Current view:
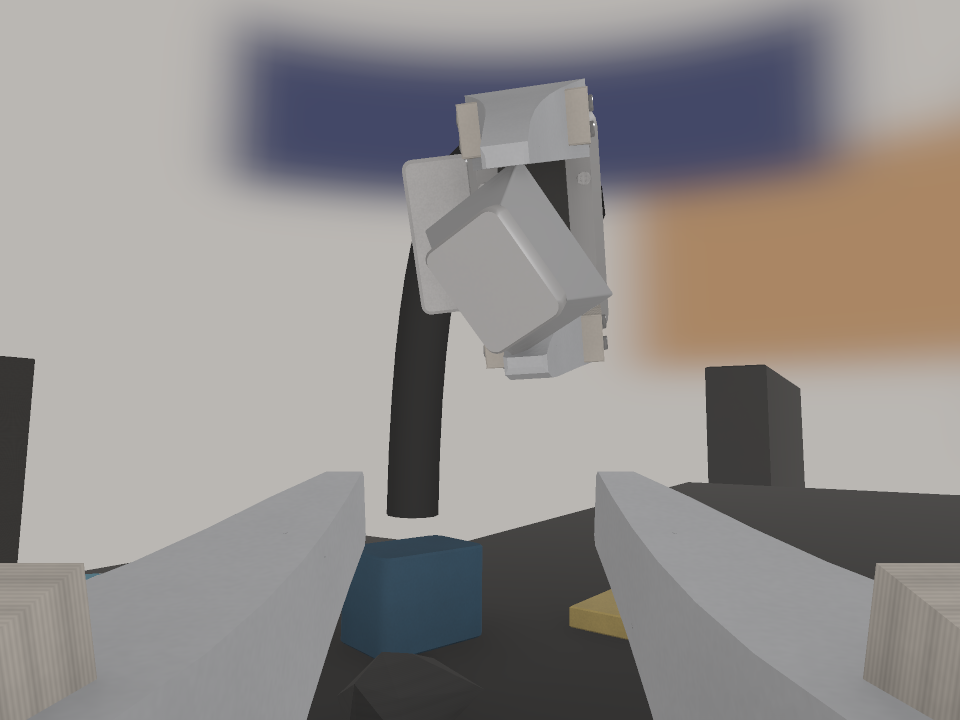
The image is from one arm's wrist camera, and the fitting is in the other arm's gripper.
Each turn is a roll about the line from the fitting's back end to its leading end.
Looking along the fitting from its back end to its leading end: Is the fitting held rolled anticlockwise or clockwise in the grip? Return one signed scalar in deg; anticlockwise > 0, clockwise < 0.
-30
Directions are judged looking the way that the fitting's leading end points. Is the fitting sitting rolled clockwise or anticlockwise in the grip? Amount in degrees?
Clockwise, 30°
